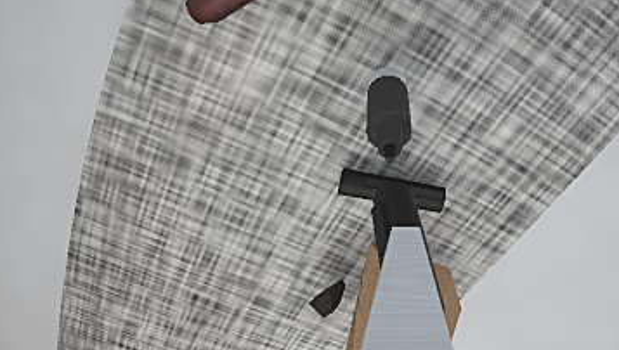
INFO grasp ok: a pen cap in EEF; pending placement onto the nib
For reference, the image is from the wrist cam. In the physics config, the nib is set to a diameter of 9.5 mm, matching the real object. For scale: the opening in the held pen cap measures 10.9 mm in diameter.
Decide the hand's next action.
Swing the pen cap's tail end 5 deg left and 3 deg to the far side, pivoting on its leading end. Move the pen cap 1 mm left and 1 mm to the near side. Then slide it straight on.
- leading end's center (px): (393, 199)
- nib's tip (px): (390, 160)
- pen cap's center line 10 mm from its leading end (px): (397, 217)
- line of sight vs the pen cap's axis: 33 deg
